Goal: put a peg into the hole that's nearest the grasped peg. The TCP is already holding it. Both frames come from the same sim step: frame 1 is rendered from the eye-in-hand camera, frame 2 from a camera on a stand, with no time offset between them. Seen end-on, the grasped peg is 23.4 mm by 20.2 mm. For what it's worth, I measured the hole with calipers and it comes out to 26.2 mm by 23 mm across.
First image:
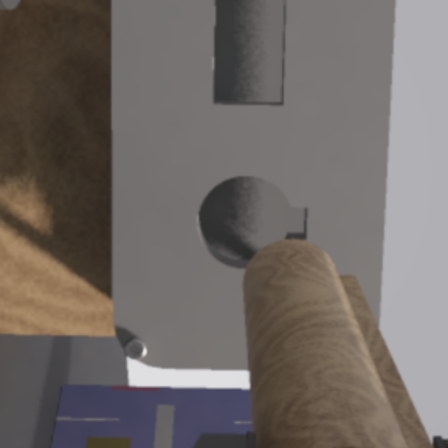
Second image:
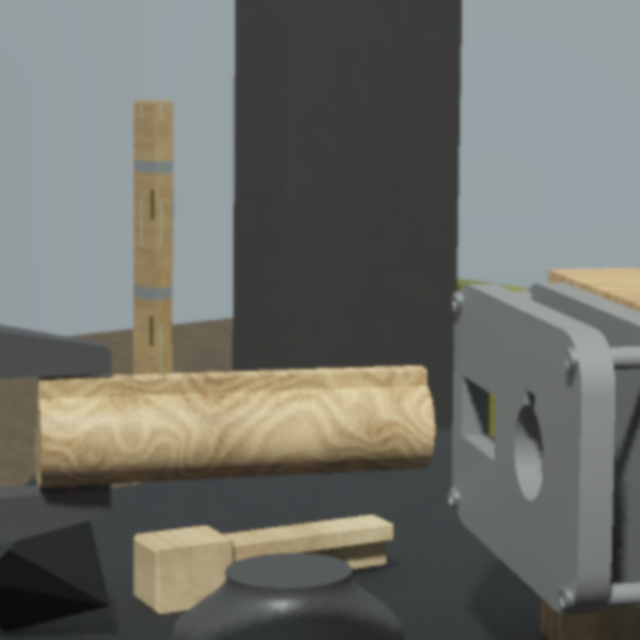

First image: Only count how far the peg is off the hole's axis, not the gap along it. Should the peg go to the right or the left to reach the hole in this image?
The left
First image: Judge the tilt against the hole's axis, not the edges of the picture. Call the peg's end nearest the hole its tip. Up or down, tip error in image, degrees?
Up 2°
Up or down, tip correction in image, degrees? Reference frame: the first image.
Down 2°
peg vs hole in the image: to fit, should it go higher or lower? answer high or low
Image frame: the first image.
high
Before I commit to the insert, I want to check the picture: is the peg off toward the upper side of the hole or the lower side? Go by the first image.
It's off toward the lower side in the picture.
